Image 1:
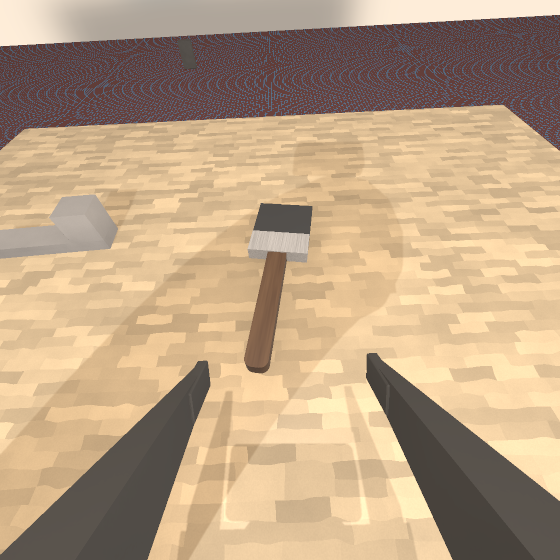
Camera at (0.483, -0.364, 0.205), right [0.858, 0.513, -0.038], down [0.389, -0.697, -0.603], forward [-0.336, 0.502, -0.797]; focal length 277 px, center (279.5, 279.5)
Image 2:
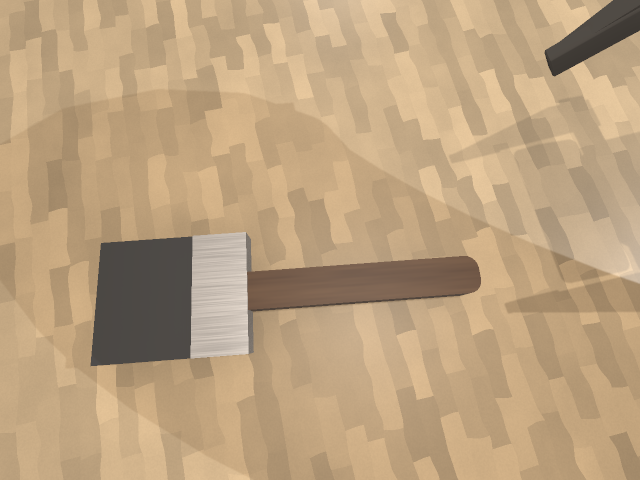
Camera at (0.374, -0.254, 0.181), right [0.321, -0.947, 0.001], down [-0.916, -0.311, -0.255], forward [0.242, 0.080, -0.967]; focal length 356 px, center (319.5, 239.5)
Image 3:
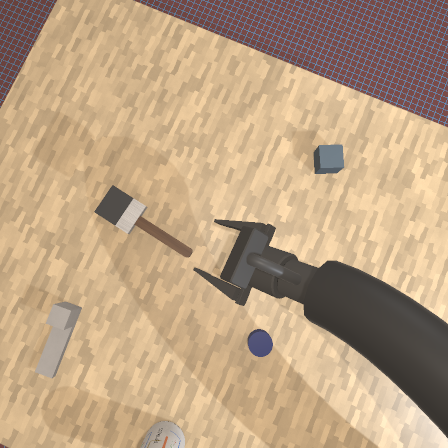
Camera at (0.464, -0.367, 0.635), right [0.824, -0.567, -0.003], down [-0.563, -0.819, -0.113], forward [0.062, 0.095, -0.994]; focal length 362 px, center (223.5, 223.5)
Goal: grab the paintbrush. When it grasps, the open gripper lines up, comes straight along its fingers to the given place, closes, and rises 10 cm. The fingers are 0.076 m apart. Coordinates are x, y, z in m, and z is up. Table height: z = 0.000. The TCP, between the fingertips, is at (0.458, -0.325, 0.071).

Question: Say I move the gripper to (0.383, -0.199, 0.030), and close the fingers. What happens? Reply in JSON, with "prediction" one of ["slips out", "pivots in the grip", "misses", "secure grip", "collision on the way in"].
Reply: {"prediction": "misses"}

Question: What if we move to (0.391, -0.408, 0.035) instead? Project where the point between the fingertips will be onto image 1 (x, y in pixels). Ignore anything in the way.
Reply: (99, 465)

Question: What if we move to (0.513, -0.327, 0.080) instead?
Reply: (409, 436)
